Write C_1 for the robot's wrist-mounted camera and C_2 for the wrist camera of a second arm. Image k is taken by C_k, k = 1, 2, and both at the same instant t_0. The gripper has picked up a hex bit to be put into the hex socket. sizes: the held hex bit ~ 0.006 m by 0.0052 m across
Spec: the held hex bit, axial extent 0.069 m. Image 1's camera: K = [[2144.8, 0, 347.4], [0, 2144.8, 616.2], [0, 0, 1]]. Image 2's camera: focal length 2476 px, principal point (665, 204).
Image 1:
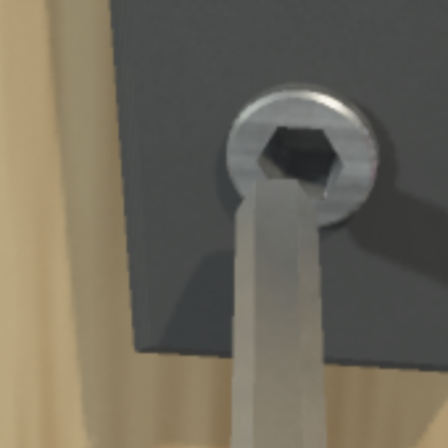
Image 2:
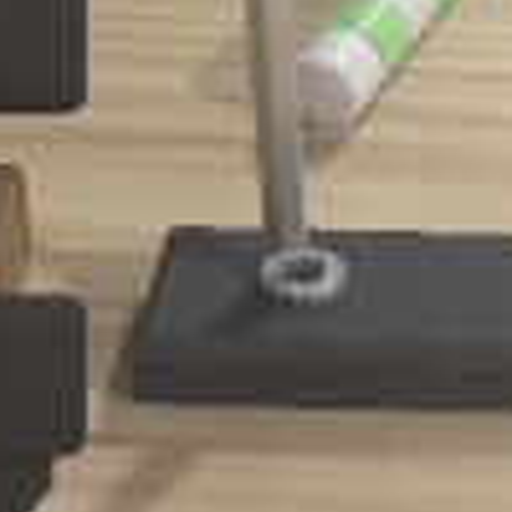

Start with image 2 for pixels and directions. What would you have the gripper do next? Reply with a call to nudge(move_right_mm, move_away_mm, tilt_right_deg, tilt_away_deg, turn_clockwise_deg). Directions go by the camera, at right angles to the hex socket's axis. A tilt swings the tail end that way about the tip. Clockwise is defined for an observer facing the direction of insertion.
nudge(1.8, -1.6, 1, 8, 1)
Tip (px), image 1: (276, 209)
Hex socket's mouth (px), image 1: (300, 163)
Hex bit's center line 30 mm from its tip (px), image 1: (278, 435)
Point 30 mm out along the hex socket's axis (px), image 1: (236, 379)
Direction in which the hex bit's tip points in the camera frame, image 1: [-0.03, -0.62, 0.78]
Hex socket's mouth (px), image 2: (301, 270)
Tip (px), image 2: (286, 240)
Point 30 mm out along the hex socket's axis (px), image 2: (291, 64)
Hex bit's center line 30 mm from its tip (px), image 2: (272, 53)
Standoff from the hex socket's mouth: 3.6 mm
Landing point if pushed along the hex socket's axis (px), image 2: (287, 264)
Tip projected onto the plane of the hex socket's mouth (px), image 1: (283, 186)

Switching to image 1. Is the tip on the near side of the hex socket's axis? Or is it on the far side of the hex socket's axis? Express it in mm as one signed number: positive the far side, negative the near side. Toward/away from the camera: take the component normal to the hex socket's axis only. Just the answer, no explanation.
2.3
